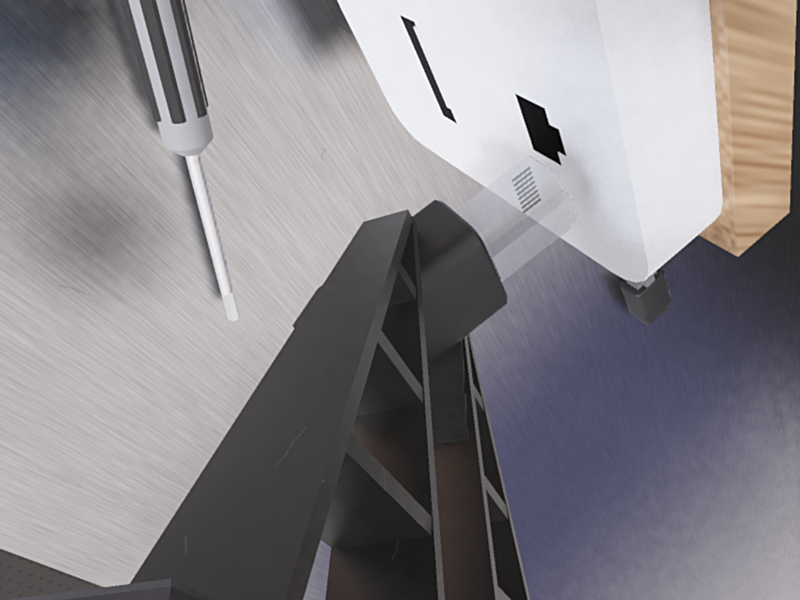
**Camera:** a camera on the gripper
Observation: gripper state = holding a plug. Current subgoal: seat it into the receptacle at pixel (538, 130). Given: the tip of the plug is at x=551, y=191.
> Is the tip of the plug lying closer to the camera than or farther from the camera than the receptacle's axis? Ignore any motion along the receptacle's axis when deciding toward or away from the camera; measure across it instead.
closer

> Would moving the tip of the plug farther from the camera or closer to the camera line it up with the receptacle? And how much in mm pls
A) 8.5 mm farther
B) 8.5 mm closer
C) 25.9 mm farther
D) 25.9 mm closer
A

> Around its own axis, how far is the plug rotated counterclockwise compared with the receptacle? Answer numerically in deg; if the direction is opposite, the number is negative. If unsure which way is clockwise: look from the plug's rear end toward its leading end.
-1

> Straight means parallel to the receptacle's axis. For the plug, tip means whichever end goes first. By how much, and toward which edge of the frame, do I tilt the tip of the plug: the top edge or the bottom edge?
2° toward the top edge

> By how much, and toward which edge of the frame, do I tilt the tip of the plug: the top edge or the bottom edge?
2° toward the top edge

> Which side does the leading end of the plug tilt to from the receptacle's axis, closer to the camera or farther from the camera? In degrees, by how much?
closer, 1°
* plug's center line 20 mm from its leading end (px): x=447, y=271
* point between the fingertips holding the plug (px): x=419, y=274
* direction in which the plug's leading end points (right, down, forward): [0.79, -0.61, 0.09]
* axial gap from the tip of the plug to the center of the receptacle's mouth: 8.0 mm
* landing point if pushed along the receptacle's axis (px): x=590, y=158
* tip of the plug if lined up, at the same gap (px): x=502, y=159
